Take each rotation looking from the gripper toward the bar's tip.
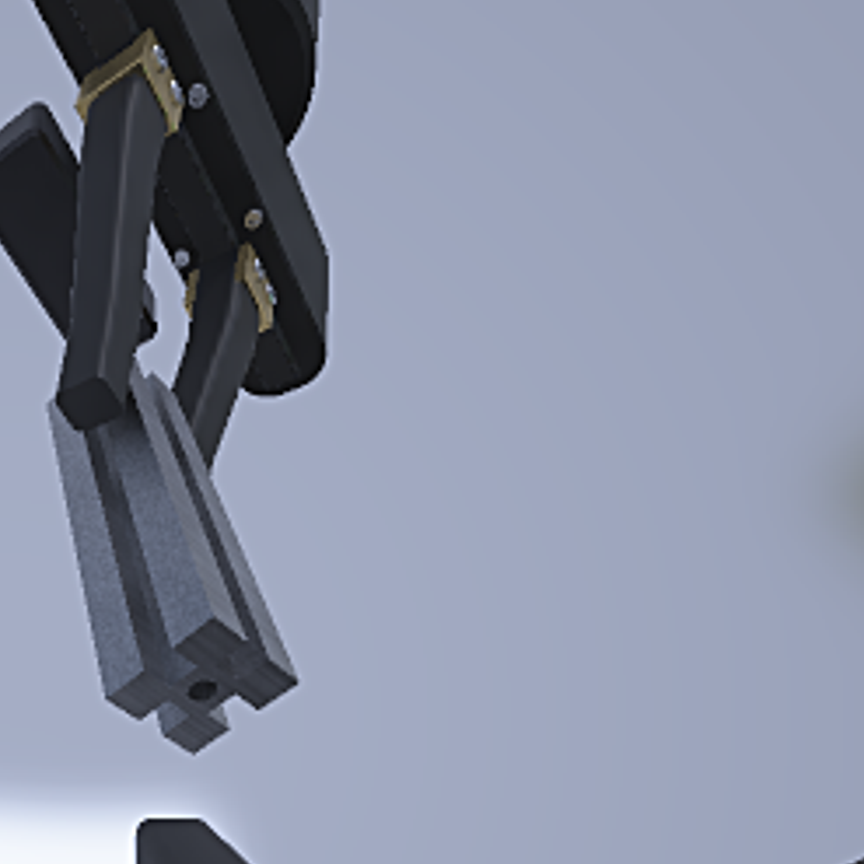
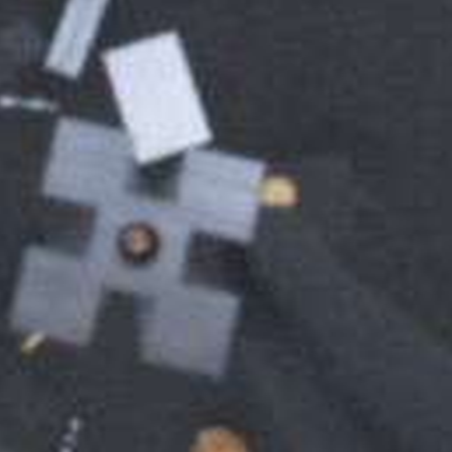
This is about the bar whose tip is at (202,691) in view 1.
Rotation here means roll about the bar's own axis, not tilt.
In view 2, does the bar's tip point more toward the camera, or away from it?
Away

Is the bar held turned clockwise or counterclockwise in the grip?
Clockwise
